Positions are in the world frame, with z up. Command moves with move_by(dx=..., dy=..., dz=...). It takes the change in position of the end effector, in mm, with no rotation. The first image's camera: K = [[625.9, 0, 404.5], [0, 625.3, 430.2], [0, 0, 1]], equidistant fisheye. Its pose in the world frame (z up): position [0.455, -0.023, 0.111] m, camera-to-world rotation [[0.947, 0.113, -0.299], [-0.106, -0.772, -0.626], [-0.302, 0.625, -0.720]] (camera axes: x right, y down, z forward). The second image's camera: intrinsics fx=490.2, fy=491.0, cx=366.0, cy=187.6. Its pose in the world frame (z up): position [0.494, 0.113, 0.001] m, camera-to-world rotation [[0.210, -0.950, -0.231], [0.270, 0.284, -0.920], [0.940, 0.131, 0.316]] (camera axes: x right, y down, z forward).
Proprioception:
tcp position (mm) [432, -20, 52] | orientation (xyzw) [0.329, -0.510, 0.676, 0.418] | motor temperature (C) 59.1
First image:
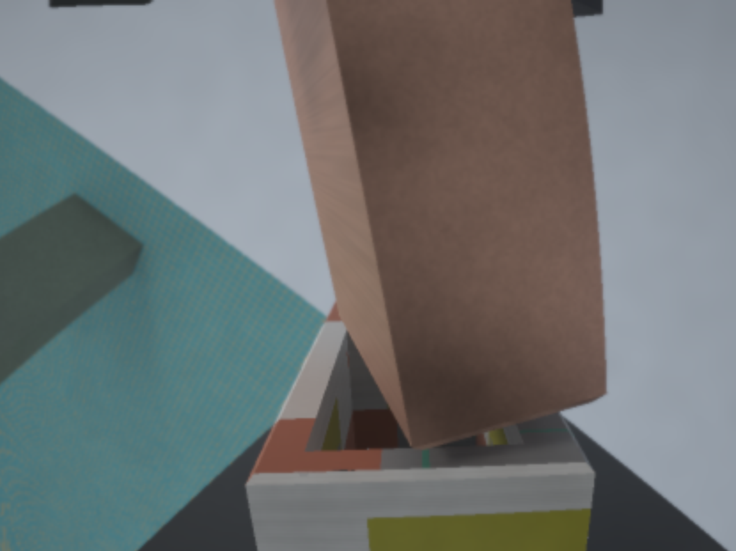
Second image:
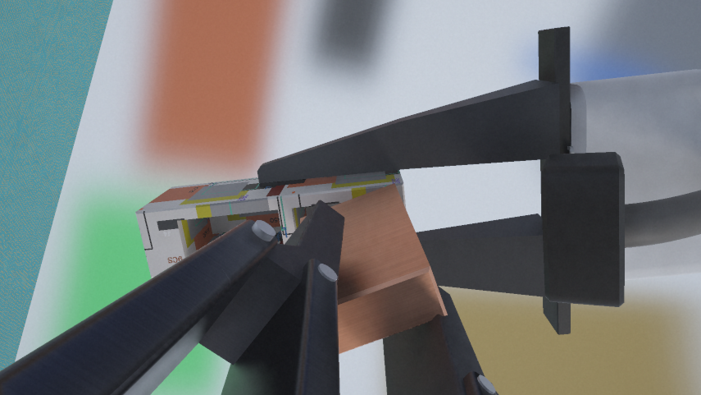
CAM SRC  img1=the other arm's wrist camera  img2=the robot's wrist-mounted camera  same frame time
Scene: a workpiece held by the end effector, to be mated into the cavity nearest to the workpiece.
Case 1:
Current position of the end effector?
[432, -20, 52]
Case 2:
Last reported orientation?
[0.329, -0.510, 0.676, 0.418]
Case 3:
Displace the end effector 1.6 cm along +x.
move_by(dx=16, dy=0, dz=0)
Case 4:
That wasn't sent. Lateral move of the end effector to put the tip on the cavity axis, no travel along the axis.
move_by(dx=-5, dy=-1, dz=-3)
